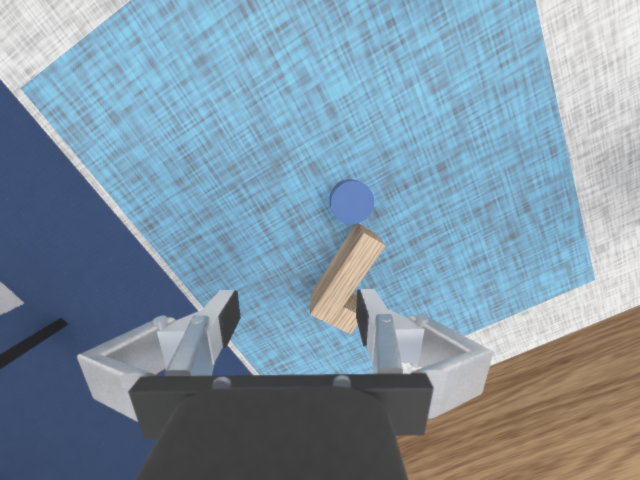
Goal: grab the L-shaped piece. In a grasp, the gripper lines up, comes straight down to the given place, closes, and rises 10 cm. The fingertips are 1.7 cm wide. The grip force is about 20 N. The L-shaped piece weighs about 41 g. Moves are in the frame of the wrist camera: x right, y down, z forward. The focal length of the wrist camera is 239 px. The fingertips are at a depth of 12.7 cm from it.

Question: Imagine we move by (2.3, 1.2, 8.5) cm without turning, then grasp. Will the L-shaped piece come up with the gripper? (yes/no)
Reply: yes

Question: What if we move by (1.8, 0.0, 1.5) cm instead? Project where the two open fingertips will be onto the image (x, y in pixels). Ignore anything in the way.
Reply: (278, 297) and (382, 296)

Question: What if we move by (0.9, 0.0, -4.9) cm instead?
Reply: (215, 343) and (404, 342)
